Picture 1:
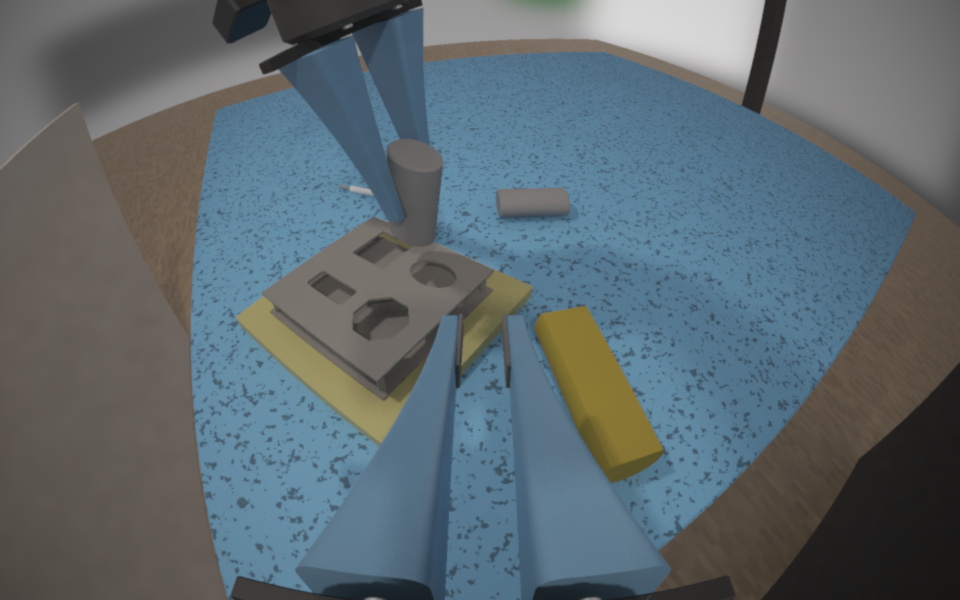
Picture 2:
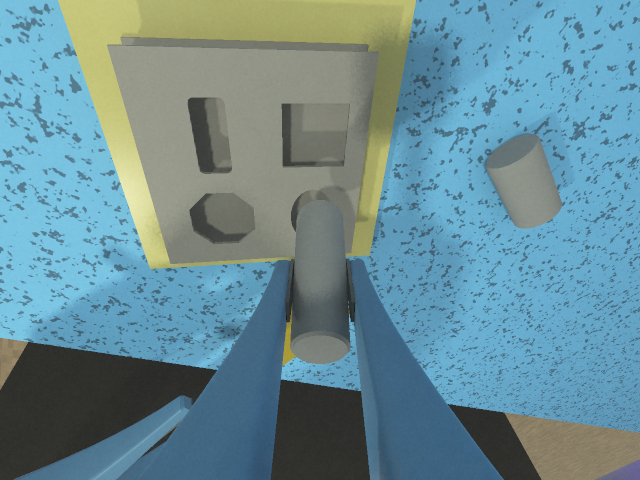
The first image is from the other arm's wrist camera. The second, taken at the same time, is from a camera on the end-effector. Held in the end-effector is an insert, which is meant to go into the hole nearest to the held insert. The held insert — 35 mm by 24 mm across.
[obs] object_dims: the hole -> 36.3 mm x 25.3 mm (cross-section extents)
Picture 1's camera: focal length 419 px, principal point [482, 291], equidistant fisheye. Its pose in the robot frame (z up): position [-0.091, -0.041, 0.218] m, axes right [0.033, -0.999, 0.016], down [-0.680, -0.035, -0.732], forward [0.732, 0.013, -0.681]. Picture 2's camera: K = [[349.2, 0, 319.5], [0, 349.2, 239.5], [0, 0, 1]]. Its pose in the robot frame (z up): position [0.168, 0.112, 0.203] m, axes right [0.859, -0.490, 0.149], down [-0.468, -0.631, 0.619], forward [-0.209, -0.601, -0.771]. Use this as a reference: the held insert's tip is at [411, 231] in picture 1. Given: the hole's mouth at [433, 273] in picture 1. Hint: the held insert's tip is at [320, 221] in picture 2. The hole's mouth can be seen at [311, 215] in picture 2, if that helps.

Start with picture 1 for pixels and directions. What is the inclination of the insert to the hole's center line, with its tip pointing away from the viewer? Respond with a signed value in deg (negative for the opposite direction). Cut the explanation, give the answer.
16
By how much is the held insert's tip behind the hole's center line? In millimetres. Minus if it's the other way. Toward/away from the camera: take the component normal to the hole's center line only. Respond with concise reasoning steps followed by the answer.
Picture 1: tip at [411, 231], hole at [433, 273]
Picture 2: tip at [320, 221], hole at [311, 215]
Let g be the gap along the axis, d the offset away from picture 1's camera, and s the offset to the right in picture 1
s ≈ -11.7 mm
In picture 1 it looks 29.3 mm out along the axis: 0.76 g + 0.65 d + 0.02 s = 29.3
In picture 2 it looks 3.9 mm out along the axis: 0.58 g - 0.42 d + 0.7 s = 3.9
Solving: g = 29.1 mm, d = 11.4 mm
Answer: 11.4
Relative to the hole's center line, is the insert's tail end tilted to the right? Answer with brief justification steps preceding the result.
Tip at [411, 231]
50 mm back along its center line: [413, 175]
If it were straight, that would be at [405, 163]
The difference has a component of 7.7 px to the right
At about 1.7 px/mm, that's 7.7 / 1.7 = 4.5 mm
Its tail end leans asin(4.5 / 50) = 5° that way, so its tip points to the left
Answer: Yes
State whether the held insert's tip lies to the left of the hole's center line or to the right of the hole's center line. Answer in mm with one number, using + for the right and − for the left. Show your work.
Tip at [411, 231], hole at [433, 273]
Gap along the axis ≈ 29.1 mm
Pushed straight in, it lands at [415, 264]
Its miss has a component of 16.7 px to the left
Scale that way ≈ 1.43 px/mm
Offset = 16.7 / 1.43 = 11.7 mm
Answer: -11.7
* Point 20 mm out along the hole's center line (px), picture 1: [431, 250]
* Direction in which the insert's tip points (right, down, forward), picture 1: [-0.15, 0.53, 0.84]
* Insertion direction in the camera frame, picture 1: [-0.02, 0.73, 0.68]
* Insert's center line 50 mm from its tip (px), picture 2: [320, 311]
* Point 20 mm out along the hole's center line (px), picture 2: [316, 235]
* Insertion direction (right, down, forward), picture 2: [-0.15, -0.62, 0.77]
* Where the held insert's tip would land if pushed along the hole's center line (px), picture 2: [312, 192]
